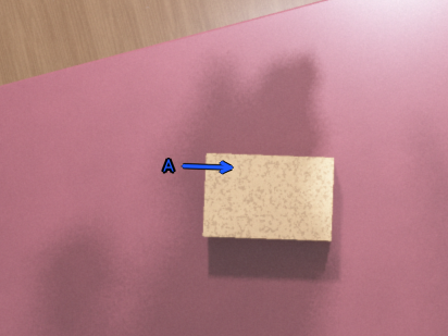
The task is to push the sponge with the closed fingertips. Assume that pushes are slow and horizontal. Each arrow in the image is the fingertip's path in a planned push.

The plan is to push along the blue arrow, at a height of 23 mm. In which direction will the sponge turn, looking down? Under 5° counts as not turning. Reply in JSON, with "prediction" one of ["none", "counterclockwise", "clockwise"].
{"prediction": "clockwise"}
